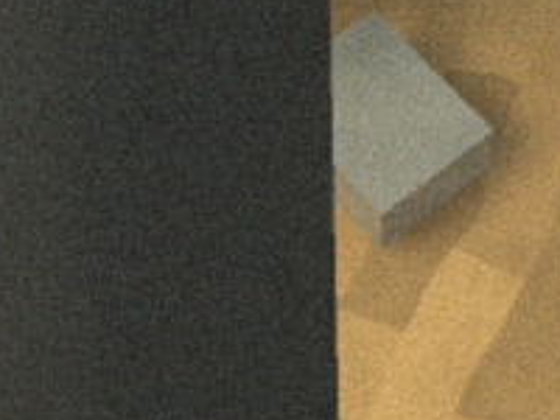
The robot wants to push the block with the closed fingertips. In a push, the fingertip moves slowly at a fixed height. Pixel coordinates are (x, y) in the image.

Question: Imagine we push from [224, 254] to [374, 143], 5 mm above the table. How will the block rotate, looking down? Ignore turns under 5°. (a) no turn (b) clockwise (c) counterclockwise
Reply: a
